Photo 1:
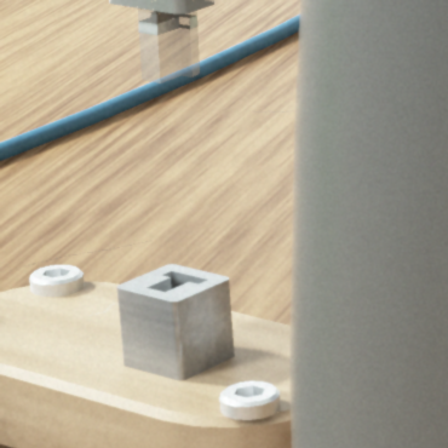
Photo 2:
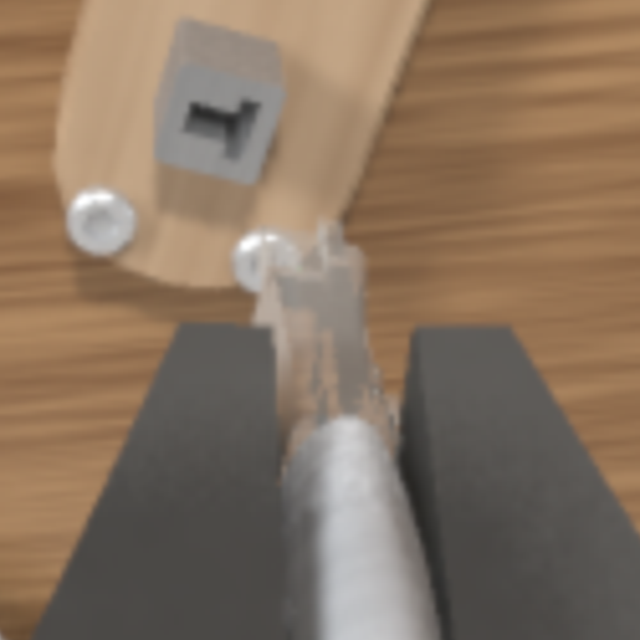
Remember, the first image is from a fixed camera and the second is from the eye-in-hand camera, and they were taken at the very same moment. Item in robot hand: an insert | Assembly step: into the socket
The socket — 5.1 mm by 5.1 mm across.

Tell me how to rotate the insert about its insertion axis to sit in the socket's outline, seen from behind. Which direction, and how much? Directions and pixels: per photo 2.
Clockwise, 6 degrees

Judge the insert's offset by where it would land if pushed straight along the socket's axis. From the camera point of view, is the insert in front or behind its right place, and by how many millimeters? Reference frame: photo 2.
In front, 1 mm

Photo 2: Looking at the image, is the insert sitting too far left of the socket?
No
